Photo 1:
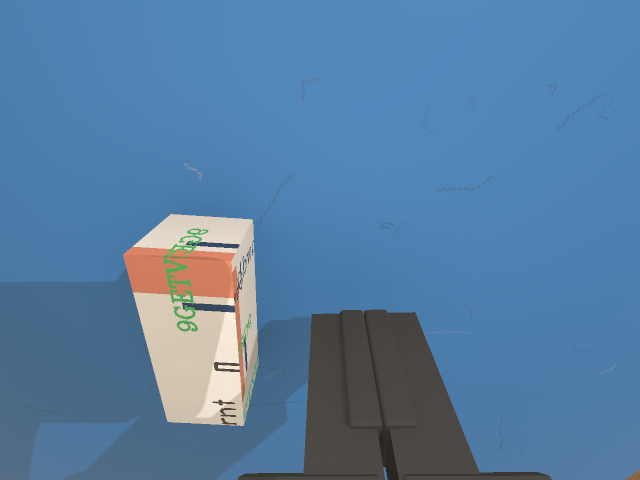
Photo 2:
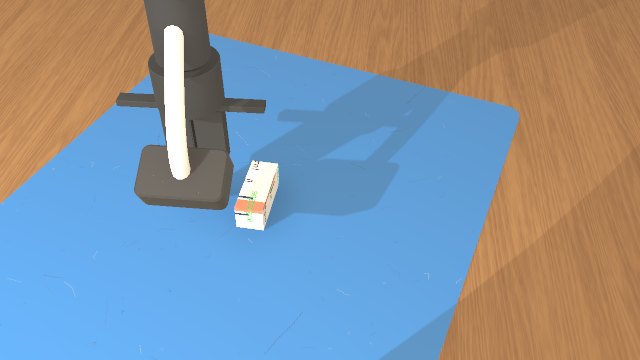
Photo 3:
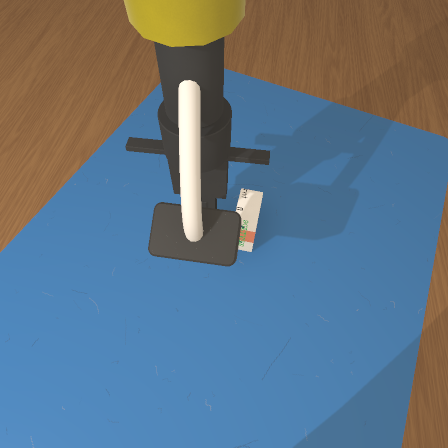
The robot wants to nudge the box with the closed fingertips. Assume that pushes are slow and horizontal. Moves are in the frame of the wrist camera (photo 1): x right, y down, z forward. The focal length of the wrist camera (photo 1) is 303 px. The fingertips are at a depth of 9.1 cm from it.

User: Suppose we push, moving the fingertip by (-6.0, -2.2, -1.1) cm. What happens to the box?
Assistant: It slides, and turns counterclockwise by about 50° (seen from above).

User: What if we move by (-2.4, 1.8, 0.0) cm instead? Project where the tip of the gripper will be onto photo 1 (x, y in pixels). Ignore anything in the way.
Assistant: (282, 389)

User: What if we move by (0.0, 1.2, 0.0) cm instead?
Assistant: (362, 368)

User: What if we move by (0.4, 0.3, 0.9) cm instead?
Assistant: (372, 329)

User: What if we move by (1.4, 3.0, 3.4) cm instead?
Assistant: (385, 377)
